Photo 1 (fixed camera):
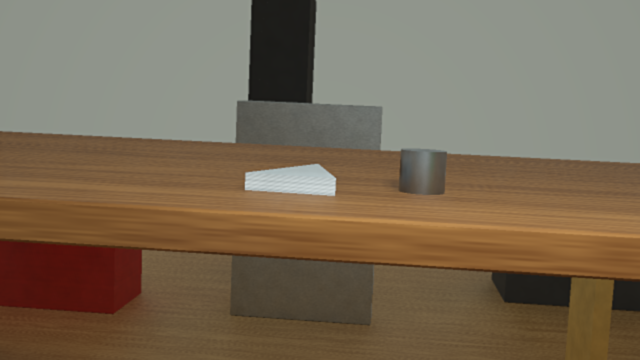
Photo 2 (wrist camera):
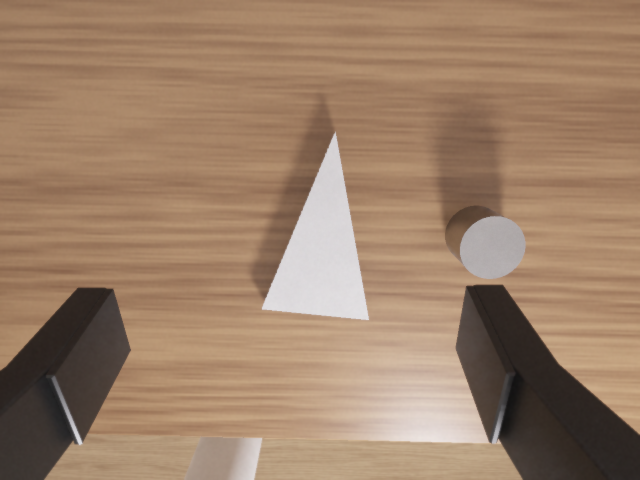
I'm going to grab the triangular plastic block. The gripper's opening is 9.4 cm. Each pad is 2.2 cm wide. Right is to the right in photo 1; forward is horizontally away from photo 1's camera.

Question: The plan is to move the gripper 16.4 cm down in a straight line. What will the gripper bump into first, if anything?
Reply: Nothing
